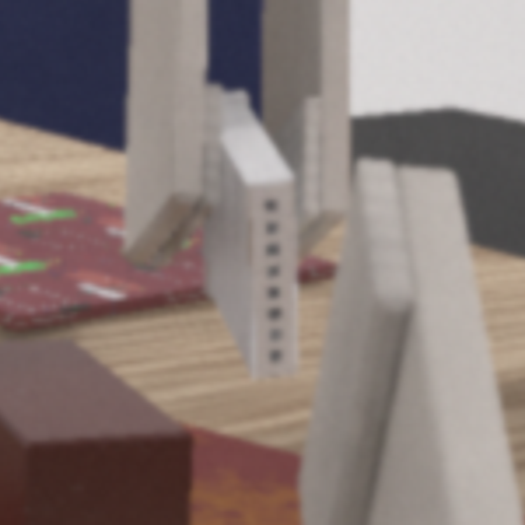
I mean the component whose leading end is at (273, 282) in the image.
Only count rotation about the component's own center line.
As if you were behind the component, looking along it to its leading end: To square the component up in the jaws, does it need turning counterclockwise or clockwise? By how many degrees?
14.0 degrees counterclockwise
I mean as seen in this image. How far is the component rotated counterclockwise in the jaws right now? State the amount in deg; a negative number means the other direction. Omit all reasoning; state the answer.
14.0
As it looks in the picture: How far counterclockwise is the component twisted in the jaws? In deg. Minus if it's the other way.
14.0
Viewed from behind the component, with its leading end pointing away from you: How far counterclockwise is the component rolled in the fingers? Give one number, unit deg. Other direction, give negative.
-14.0
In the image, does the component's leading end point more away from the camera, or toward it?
toward
